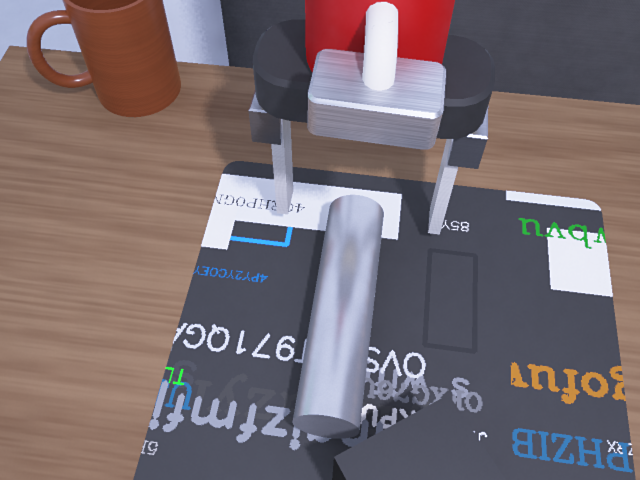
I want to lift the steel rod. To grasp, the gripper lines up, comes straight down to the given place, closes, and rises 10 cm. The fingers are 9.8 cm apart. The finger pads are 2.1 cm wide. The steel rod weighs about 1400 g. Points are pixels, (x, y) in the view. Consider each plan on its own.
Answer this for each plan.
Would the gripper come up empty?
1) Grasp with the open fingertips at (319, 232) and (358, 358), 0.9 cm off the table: Yes
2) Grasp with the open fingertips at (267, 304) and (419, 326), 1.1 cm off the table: No
